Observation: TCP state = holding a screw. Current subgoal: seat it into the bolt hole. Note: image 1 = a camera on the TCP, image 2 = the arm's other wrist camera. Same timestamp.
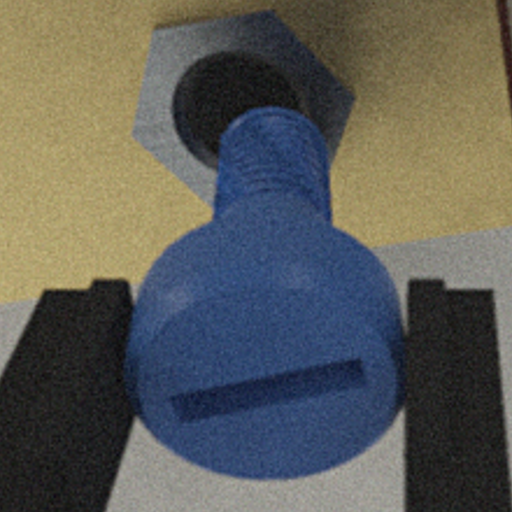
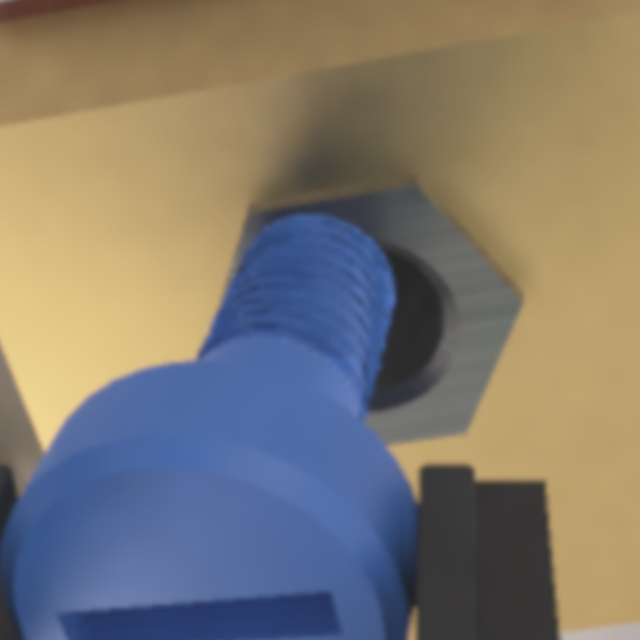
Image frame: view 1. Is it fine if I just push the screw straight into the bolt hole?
No. Tilt the screw's rear end 6° left, pivoting on its tip. Move the screw 7.2 mm left and 4.8 mm closer to the camera. Then slide it straight in.
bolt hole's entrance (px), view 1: [241, 117]
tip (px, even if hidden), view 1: [274, 154]
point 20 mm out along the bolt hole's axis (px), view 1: [225, 172]
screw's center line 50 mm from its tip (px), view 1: [270, 318]
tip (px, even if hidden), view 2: [317, 284]
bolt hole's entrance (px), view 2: [362, 329]
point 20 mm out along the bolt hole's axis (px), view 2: [355, 413]
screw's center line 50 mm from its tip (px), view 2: [234, 519]
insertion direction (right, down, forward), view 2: [0.00, -0.62, 0.78]
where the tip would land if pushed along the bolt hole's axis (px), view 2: [318, 280]
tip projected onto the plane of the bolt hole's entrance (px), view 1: [274, 152]
